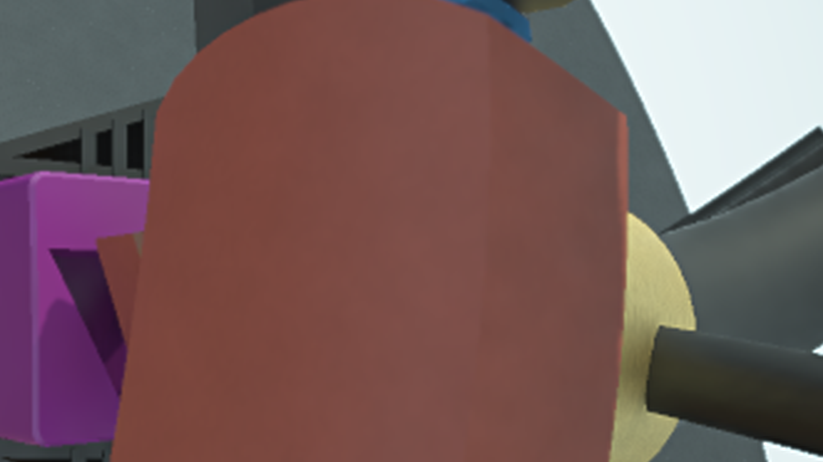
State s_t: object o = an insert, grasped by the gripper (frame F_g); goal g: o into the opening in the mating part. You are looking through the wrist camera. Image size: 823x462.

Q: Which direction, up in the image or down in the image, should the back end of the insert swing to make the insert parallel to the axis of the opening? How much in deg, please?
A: 0°
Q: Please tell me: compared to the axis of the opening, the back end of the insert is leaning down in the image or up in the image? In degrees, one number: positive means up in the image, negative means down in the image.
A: 0
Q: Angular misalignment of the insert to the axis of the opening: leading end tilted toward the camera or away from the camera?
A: away
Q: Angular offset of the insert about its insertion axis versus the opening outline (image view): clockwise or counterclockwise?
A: clockwise
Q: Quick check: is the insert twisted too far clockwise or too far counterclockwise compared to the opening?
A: clockwise
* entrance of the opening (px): (129, 308)
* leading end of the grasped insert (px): (155, 305)
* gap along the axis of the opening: 0.3 cm
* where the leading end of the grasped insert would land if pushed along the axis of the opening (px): (129, 306)
